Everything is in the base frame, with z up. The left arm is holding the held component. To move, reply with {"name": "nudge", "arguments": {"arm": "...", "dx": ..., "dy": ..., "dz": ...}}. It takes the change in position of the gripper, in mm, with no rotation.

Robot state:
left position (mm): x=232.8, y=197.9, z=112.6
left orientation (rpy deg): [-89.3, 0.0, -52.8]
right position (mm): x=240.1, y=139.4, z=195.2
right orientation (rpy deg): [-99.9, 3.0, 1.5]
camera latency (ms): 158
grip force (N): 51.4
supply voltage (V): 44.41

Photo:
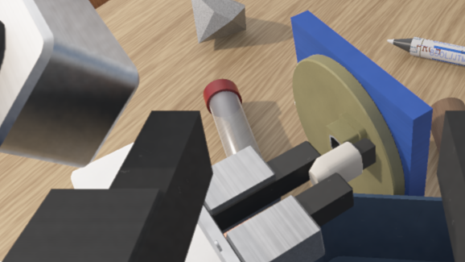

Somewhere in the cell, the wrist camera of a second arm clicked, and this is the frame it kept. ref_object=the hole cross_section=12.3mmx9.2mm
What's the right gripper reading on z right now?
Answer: 195.2 mm
